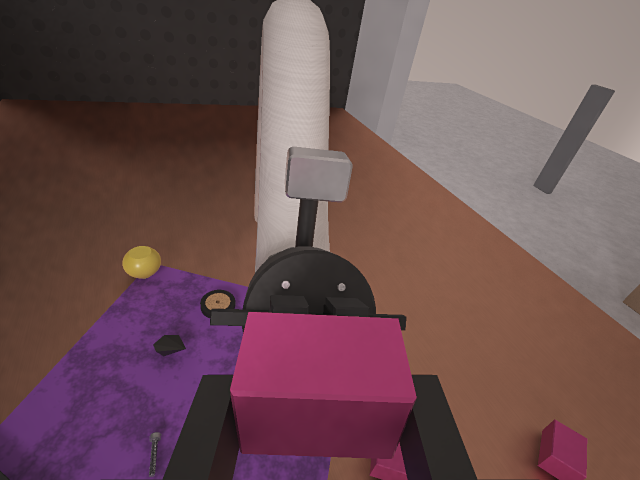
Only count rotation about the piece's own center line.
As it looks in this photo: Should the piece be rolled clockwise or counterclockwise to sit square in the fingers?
Counterclockwise
